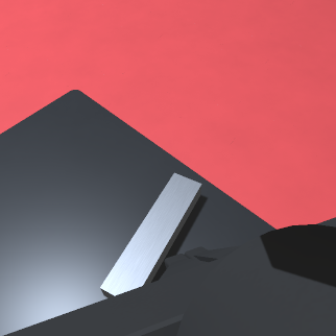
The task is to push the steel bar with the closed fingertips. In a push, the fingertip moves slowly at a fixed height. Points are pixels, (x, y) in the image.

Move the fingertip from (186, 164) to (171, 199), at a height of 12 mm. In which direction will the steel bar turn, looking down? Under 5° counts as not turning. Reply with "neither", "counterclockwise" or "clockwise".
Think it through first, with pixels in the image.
In the image, it goes mostly down.
The center of mass is at (155, 236).
The push's line passes through the center of mass.
Pushing down, through the center of mass, slides it with almost no turn.
Answer: neither
